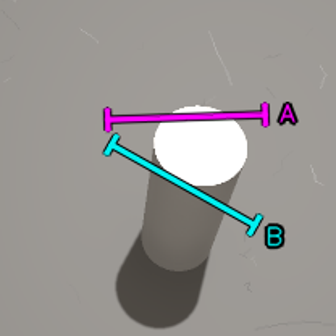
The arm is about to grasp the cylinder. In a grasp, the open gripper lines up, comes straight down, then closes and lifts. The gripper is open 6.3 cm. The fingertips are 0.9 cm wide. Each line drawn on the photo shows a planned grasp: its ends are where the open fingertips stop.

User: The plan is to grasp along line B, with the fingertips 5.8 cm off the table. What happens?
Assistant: It's held firmly, and lifts cleanly.
